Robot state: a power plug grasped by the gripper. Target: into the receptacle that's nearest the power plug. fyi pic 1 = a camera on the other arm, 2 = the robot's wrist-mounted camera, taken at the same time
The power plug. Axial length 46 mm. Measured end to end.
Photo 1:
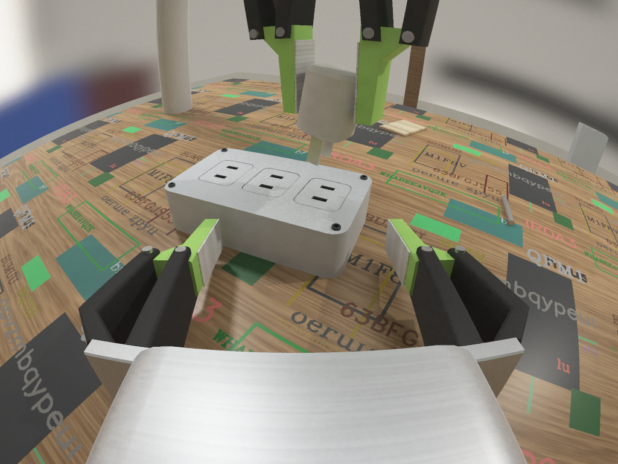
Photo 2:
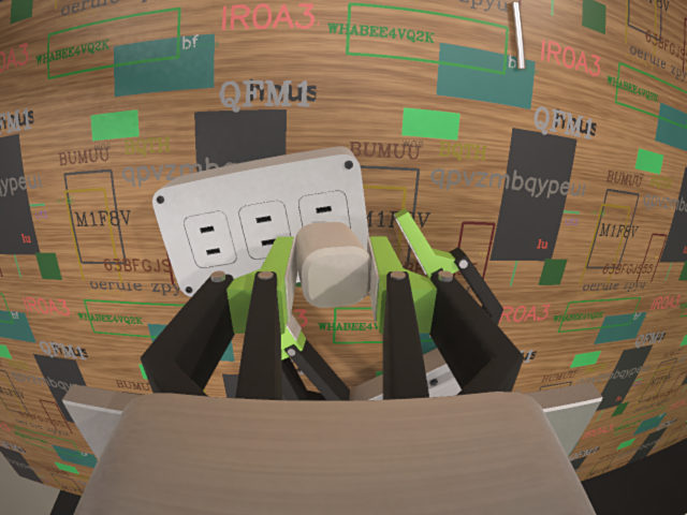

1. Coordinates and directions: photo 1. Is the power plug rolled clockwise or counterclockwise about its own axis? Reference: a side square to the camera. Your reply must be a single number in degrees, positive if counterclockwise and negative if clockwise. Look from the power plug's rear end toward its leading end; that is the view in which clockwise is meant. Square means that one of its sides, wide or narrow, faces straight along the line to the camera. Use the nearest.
-23.7

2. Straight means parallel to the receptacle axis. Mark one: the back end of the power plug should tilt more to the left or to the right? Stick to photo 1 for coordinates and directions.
left

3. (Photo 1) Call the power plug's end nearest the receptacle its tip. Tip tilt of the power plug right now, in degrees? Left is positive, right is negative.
+7.9°

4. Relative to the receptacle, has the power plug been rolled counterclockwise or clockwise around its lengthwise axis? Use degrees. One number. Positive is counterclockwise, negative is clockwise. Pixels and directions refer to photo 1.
-8.4

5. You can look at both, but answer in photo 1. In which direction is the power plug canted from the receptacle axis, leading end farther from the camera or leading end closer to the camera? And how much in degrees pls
farther, 2.6 deg

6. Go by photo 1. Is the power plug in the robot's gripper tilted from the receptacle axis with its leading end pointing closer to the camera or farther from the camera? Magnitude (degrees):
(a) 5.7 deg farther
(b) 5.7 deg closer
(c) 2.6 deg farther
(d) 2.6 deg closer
c

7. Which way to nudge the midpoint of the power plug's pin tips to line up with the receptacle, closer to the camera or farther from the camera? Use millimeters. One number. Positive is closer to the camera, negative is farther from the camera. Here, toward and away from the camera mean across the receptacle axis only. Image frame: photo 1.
2
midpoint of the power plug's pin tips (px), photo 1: (318, 159)
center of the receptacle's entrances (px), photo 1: (323, 193)
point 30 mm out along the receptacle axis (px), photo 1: (327, 139)
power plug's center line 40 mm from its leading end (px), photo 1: (335, 82)
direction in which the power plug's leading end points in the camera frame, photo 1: [-0.18, 0.74, 0.65]
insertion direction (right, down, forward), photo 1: [-0.05, 0.79, 0.62]
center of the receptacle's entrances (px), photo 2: (325, 221)
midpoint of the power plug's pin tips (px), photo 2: (318, 235)
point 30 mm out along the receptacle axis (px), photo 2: (327, 244)
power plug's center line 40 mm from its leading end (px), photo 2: (335, 272)
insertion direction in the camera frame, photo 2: [-0.07, -0.42, 0.90]
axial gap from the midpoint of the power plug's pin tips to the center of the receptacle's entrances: 19 mm
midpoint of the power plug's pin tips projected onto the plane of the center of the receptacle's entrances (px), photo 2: (317, 222)
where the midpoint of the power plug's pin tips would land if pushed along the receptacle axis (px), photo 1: (316, 191)
